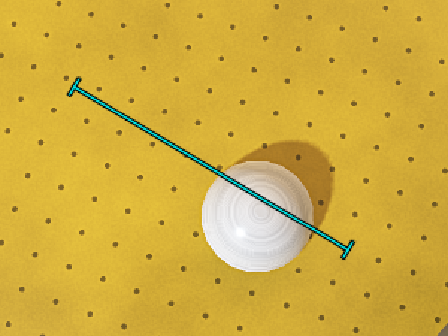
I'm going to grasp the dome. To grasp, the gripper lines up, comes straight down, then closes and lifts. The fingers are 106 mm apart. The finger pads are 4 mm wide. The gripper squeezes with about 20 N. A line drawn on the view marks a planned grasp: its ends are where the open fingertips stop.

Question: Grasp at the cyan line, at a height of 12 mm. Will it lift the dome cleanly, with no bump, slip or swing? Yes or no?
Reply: No
